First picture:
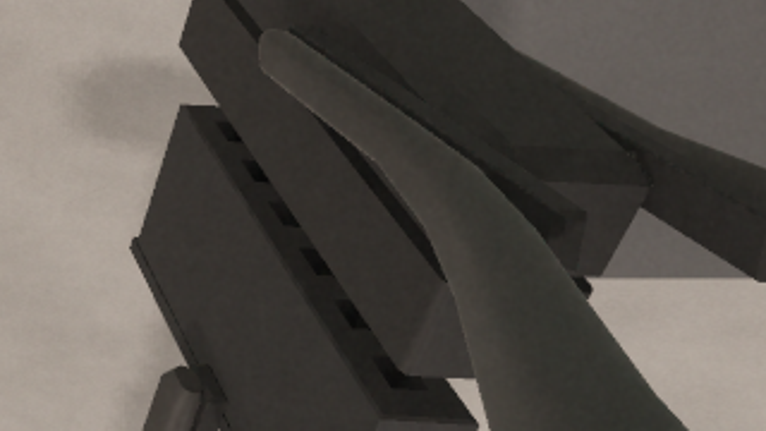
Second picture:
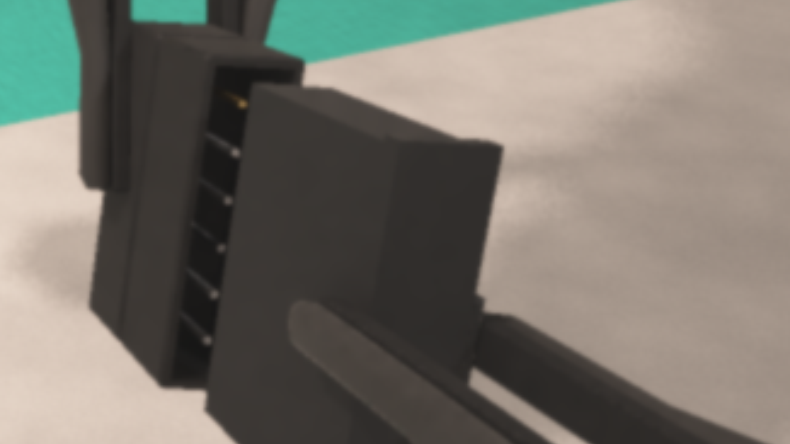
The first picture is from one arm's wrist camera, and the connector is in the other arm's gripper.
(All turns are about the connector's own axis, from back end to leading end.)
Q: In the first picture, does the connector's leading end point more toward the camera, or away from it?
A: toward
